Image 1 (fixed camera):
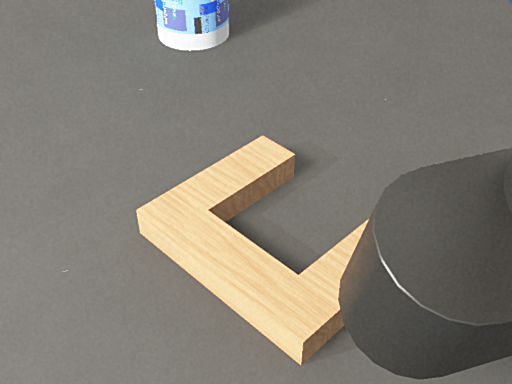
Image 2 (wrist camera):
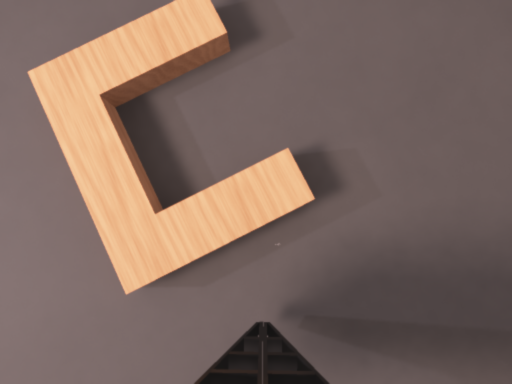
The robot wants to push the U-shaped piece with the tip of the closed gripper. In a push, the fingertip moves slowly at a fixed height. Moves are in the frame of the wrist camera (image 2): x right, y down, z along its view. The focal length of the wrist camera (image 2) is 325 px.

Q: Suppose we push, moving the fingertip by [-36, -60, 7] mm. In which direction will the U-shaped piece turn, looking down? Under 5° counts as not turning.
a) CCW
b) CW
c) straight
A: c

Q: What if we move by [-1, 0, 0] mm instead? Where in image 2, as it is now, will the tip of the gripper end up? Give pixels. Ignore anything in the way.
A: [260, 327]

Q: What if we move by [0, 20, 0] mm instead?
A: [263, 366]

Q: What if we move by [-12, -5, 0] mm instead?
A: [239, 318]
